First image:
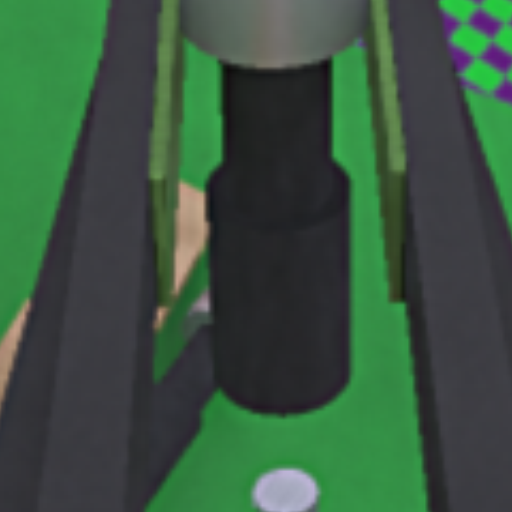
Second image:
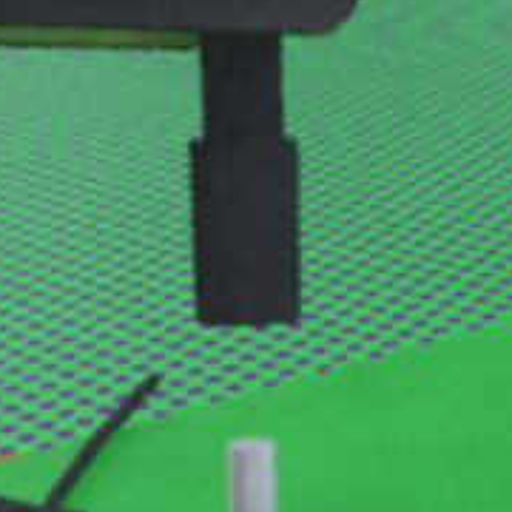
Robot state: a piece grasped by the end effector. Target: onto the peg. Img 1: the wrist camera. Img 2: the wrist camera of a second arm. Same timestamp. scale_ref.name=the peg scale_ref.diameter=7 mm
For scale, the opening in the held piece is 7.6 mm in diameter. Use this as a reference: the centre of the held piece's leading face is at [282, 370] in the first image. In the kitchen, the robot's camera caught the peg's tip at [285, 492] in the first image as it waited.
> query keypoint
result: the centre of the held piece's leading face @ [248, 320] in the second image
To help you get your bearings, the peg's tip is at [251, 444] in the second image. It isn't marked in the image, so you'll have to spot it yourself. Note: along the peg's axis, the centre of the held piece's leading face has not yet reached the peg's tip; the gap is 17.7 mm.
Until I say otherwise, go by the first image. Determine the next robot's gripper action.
It's lined up and straight, so guide it straight on.
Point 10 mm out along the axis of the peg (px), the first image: [284, 424]
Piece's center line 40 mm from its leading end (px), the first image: [275, 54]
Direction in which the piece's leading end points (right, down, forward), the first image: [0.01, 0.88, 0.48]
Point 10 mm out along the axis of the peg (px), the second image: [249, 375]
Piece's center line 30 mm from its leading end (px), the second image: [242, 93]
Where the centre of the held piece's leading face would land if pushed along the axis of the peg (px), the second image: [251, 444]
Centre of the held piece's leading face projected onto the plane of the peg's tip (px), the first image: [285, 492]
